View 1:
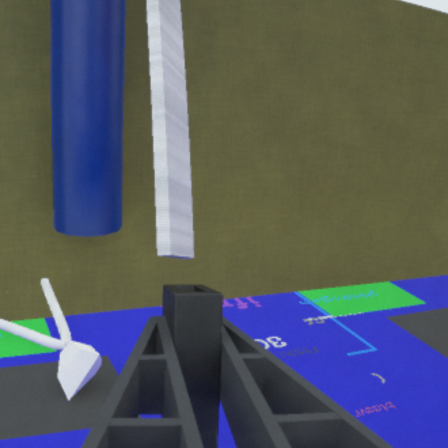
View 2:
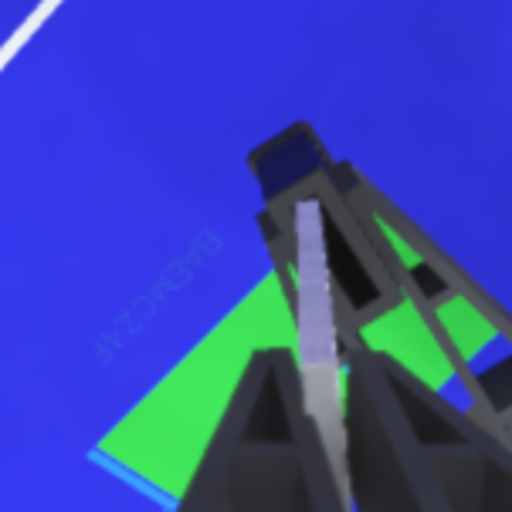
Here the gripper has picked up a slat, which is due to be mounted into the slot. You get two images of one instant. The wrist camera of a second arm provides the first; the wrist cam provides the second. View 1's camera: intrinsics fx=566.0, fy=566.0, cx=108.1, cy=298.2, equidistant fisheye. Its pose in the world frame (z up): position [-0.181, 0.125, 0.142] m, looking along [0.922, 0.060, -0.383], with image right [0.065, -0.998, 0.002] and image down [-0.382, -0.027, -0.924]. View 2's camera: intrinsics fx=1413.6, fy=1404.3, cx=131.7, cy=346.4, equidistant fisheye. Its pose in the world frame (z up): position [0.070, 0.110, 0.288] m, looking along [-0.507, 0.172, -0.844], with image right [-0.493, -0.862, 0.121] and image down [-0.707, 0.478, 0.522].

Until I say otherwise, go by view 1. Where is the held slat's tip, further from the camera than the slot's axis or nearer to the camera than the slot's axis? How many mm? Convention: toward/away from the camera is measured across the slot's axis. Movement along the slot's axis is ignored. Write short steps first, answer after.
View 1: tip at (176, 257), slot at (190, 288)
View 2: tip at (314, 260), slot at (336, 252)
Let g be the gap along the axis, d the offset away from view 1's camera, and s the offset to the right in view 1
s ≈ -3.5 mm
In view 1 it looks 7.8 mm out along the axis: 1.0 g + 0.08 d = 7.8
In view 2 it looks -0.1 mm out along the axis: 0.26 g - 0.96 d - 0.06 s = -0.1
Solving: g = 7.6 mm, d = 2.4 mm
Final answer: further, 2.4 mm
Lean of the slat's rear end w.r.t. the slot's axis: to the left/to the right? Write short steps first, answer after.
Tip at (176, 257)
50 mm back along its center line: (168, 69)
If it were straight, that would be at (175, 64)
The difference has a component of 7.1 px to the left
At about 3.84 px/mm, that's 7.1 / 3.84 = 1.8 mm
Its rear end leans asin(1.8 / 50) = 2° that way, so its tip points to the right
Final answer: left
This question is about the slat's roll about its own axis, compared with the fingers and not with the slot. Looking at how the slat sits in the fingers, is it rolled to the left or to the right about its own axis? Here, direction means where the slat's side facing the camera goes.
right
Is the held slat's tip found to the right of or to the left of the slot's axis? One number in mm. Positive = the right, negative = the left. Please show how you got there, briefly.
Tip at (176, 257), slot at (190, 288)
Gap along the axis ≈ 7.7 mm
Pushed straight in, it lands at (176, 287)
Its miss has a component of 13.9 px to the left
Scale that way ≈ 4.0 px/mm
Offset = 13.9 / 4.0 = 3.5 mm
Final answer: -3.5
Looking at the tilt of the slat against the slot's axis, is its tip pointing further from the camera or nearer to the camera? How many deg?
nearer, 4°
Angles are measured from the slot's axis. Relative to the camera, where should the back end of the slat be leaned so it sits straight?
Toward the camera
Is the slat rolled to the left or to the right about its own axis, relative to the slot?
left
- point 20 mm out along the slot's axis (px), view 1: (190, 207)
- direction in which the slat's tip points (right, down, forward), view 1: [0.03, 1.00, 0.02]
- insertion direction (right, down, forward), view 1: [0.00, 1.00, 0.10]
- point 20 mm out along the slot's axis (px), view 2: (348, 284)
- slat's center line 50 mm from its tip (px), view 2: (320, 338)
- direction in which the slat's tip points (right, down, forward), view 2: [0.11, -0.25, 0.96]
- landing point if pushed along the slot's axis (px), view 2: (311, 248)
